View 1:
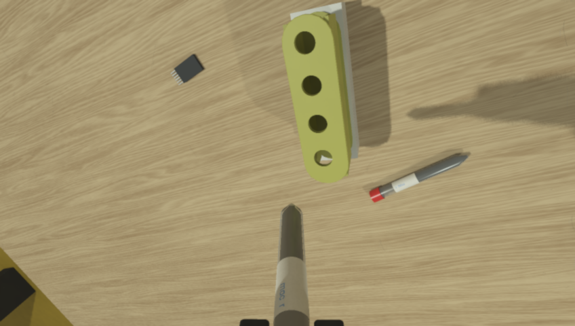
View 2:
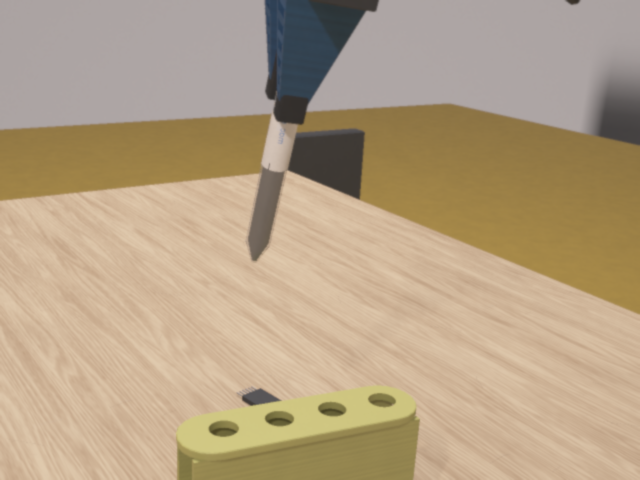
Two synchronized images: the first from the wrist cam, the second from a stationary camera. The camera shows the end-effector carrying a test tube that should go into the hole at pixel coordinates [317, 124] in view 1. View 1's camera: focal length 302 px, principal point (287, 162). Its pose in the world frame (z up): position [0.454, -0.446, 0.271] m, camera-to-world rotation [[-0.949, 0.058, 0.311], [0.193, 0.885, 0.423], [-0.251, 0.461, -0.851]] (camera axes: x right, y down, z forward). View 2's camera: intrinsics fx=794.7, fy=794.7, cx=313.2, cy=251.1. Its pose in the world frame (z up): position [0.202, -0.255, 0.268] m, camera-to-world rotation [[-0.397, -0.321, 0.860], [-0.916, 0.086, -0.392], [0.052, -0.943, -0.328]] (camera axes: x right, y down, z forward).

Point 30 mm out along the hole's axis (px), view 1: (309, 141)
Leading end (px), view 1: (291, 205)
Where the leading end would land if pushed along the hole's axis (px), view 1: (317, 142)
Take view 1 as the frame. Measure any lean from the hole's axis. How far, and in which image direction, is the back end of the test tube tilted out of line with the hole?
11° to the right
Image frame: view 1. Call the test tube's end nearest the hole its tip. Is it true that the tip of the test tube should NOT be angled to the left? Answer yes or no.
yes
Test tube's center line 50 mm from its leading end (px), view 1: (291, 277)
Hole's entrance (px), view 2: (279, 418)
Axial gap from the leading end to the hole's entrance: 77.5 mm
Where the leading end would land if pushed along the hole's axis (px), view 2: (249, 421)
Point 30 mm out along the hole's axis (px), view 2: (282, 359)
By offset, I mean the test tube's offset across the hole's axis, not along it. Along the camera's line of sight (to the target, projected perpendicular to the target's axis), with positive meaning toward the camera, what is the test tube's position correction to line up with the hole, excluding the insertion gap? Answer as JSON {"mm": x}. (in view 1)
{"mm": 13.1}
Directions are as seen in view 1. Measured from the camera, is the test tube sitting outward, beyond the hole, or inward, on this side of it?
Outward
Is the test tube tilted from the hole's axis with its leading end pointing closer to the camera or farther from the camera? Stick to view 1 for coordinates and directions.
Farther
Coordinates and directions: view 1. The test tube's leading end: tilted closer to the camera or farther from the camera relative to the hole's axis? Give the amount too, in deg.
Farther, 11°
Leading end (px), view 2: (253, 261)
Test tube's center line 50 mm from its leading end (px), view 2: (276, 155)
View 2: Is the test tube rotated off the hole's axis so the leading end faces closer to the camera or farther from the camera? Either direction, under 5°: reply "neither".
Farther
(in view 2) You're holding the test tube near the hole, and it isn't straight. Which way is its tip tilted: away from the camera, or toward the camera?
away
